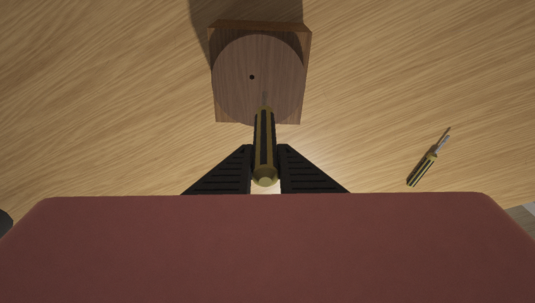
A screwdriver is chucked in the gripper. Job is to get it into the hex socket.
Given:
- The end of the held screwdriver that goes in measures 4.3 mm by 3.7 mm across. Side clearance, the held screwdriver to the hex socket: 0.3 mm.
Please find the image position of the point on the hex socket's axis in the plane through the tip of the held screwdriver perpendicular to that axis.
(249, 96)
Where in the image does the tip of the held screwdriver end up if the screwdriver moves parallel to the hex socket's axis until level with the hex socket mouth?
(264, 74)
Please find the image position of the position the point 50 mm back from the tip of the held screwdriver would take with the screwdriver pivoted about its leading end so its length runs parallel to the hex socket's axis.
(264, 125)
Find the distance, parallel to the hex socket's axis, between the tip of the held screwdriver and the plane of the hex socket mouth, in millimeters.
Can't tell exactly from this far: about 38 to 62 mm. A closer look would settle it.
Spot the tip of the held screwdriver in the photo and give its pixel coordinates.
(264, 93)
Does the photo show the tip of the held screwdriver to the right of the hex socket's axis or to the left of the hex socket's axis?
Right
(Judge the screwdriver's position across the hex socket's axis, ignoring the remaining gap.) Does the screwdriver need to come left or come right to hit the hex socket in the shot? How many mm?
Left, 11 mm
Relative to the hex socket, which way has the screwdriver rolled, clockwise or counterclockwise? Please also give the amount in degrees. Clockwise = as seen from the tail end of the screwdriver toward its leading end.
Unclear from this view: somewhere between 12° clockwise and 38° counterclockwise. A closer look or another angle would help.
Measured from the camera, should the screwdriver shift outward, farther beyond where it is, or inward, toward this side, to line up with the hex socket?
Outward
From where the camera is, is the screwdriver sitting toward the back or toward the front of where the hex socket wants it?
front
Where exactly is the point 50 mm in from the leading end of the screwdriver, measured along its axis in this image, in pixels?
(264, 125)
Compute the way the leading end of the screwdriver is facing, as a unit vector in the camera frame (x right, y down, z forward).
[-0.01, -0.58, 0.81]
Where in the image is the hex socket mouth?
(251, 77)
